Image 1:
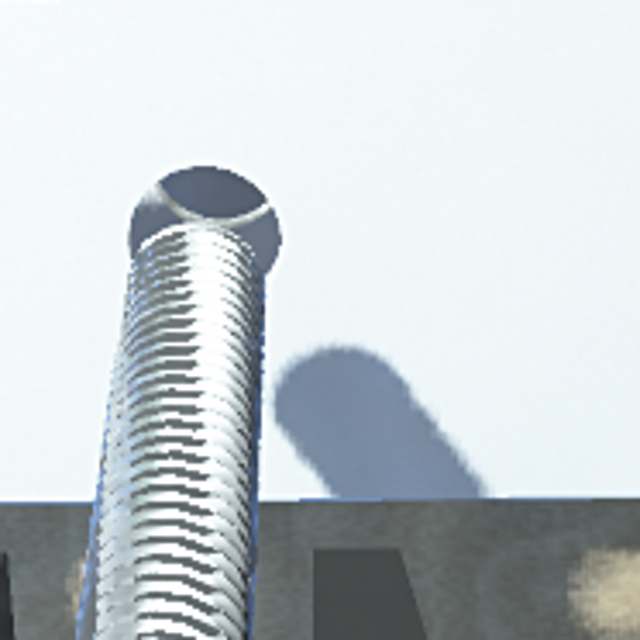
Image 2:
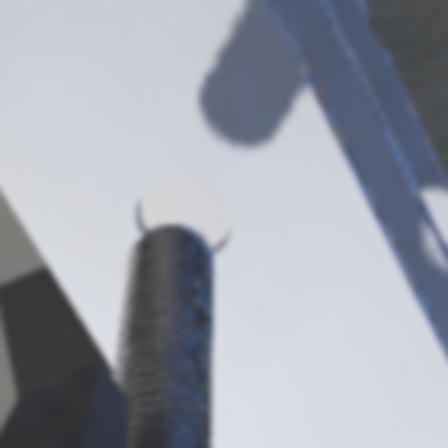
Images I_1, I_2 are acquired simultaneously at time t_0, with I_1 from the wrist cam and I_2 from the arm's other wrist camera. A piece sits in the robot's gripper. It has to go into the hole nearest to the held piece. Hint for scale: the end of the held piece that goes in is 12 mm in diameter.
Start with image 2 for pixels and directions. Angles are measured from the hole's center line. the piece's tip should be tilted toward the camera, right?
yes
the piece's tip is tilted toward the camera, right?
no
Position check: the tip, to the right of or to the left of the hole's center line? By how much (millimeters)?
0.1 mm right
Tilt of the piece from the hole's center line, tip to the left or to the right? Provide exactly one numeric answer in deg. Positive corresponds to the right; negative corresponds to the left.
-5.5
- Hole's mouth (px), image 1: (204, 241)
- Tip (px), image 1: (196, 284)
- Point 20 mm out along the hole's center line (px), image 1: (192, 313)
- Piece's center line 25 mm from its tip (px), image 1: (183, 428)
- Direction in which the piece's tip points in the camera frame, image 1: [0.00, -0.53, 0.85]
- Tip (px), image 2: (171, 262)
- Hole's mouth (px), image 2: (184, 219)
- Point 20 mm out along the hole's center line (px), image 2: (161, 291)
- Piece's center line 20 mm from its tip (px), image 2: (166, 330)
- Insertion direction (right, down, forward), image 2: [0.13, -0.59, 0.80]
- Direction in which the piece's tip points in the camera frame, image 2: [0.00, -0.53, 0.85]
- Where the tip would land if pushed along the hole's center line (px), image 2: (184, 220)
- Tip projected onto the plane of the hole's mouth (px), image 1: (203, 242)
